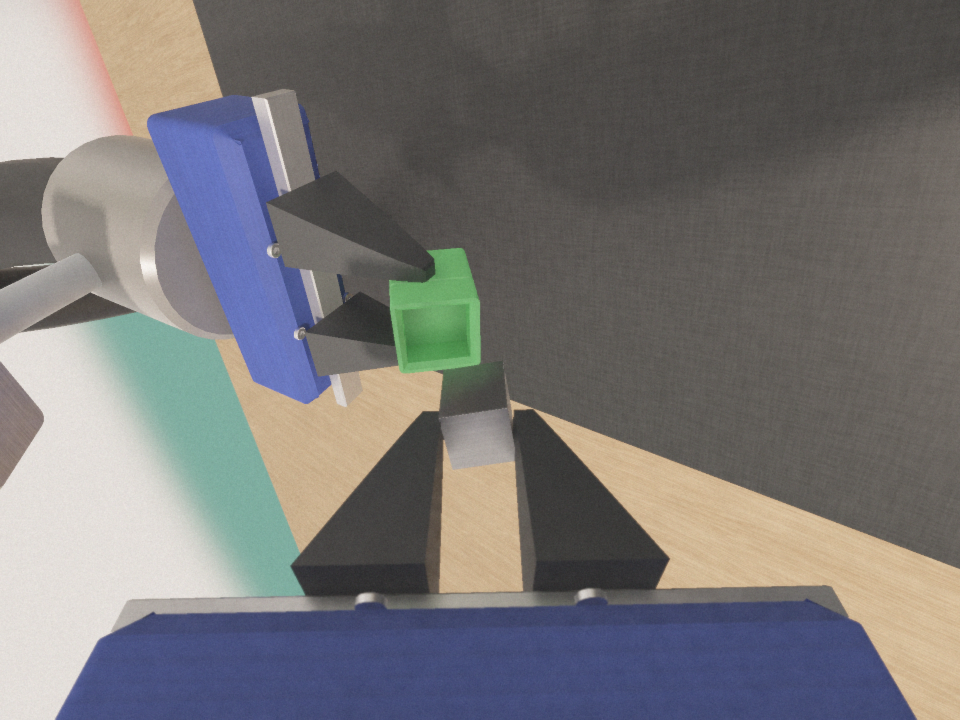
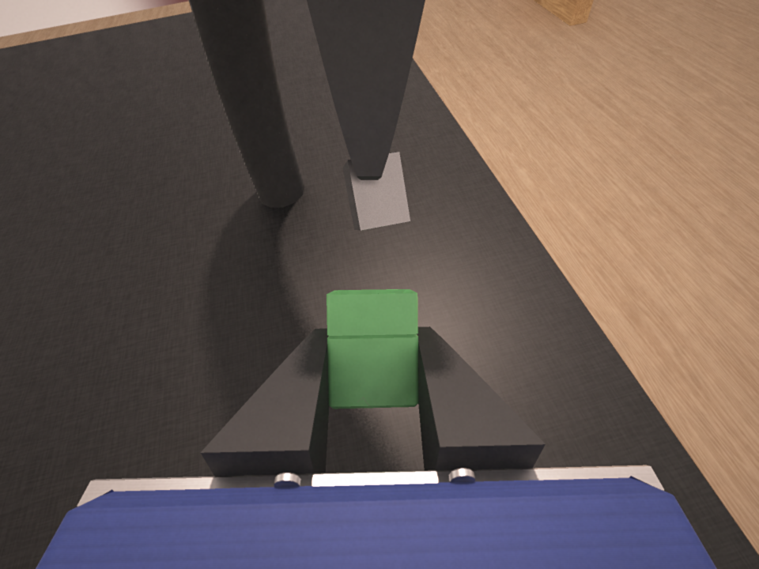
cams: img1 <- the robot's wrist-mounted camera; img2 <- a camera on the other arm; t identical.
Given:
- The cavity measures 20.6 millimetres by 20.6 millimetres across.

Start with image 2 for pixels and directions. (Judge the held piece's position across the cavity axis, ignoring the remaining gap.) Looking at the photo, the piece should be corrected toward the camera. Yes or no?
Yes
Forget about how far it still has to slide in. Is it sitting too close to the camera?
No
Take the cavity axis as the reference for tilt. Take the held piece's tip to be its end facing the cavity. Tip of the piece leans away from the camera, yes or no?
Yes
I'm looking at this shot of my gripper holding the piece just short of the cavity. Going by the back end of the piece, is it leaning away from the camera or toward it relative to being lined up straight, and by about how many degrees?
Toward the camera, 8.6°
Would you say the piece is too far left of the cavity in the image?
No
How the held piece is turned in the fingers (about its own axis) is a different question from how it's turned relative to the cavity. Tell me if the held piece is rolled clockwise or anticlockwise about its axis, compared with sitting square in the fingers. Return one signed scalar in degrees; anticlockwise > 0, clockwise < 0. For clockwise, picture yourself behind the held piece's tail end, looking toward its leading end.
9.5
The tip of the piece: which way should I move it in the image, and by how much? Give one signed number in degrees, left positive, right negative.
9.2°
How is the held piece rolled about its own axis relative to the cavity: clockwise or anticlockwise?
Anticlockwise
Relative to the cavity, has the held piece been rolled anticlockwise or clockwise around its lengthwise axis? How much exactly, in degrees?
8.8° anticlockwise
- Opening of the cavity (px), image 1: [438, 337]
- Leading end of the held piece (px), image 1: [478, 390]
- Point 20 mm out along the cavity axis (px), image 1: [444, 380]
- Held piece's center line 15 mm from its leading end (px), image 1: [478, 422]
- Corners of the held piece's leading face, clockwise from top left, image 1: [443, 370], [502, 360], [511, 409], [455, 417]
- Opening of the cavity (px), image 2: [372, 291]
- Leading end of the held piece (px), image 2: [380, 225]
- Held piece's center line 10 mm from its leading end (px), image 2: [375, 196]
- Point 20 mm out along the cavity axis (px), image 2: [371, 229]
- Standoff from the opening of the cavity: 22 mm
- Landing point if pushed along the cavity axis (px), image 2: [381, 290]
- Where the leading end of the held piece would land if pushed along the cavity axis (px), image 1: [467, 343]
